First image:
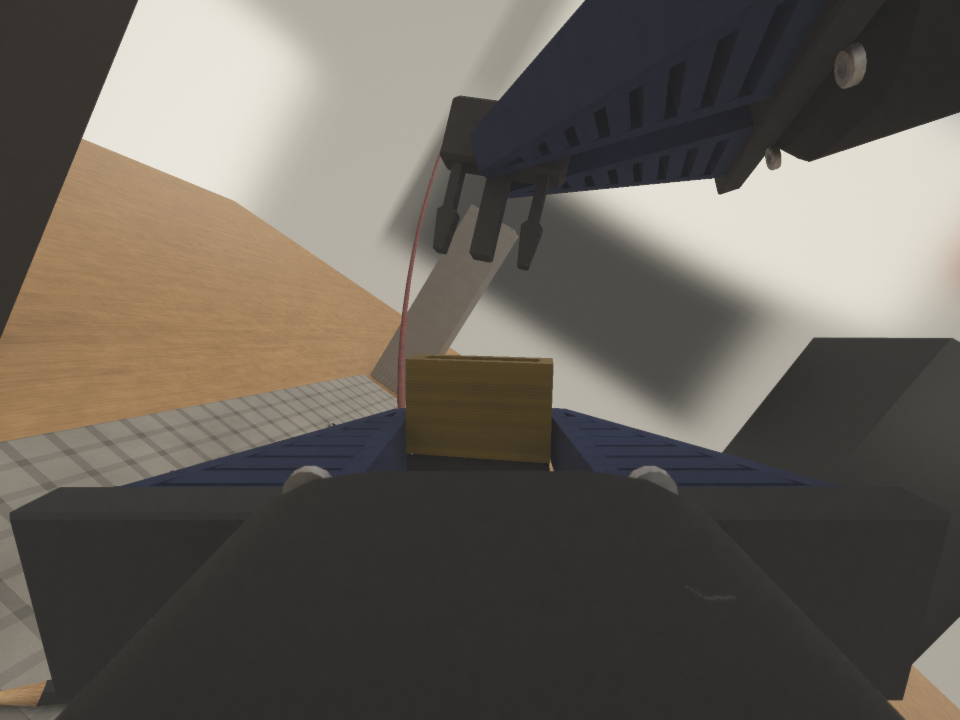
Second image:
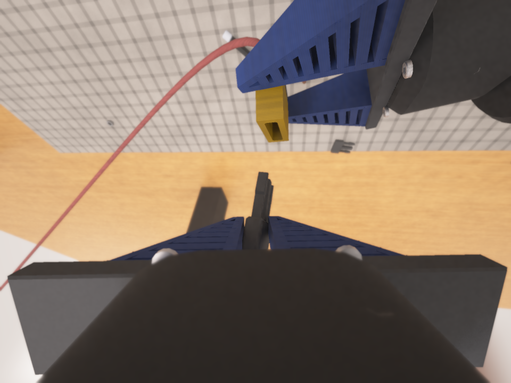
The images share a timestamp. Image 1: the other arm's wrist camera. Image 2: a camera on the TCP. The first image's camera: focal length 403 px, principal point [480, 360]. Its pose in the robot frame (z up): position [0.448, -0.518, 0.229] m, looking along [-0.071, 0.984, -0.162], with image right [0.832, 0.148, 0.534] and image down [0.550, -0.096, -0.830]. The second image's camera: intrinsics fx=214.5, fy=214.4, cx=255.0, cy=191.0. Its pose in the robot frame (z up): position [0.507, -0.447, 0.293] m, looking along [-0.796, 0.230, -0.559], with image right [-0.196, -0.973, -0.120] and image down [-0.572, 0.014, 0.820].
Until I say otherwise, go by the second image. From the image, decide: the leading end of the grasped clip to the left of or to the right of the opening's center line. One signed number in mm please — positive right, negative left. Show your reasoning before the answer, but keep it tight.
Leading end at [266, 179], opening at [274, 132]
Gap along the axis ≈ 21.5 mm
Pushed straight in, it lands at [265, 134]
Its miss has a component of 8.8 px left
Scale that way ≈ 2.16 px/mm
Offset = 8.8 / 2.16 = 4.1 mm
So: -4.1
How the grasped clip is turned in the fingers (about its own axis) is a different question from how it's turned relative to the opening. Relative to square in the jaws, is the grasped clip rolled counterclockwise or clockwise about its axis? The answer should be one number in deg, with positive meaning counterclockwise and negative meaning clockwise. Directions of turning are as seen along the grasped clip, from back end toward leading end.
+11
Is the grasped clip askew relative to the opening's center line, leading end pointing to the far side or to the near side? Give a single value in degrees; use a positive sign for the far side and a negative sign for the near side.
+10
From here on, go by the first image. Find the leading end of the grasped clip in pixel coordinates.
[480, 259]
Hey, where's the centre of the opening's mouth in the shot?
[481, 358]
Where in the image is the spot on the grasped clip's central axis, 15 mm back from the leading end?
[496, 192]
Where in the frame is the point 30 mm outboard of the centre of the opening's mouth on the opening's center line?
[483, 214]
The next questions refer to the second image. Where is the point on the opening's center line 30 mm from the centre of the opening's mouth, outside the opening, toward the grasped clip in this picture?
[276, 197]
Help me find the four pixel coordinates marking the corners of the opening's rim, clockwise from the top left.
[264, 123], [277, 121], [283, 139], [272, 140]
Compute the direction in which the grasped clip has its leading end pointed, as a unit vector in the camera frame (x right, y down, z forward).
[0.16, -0.96, 0.22]
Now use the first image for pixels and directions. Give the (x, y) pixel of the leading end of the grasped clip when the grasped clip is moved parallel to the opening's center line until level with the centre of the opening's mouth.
[479, 356]
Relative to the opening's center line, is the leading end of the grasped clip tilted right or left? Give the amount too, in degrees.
Left, 12°
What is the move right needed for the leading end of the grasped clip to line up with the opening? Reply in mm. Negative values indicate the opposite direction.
+0.5
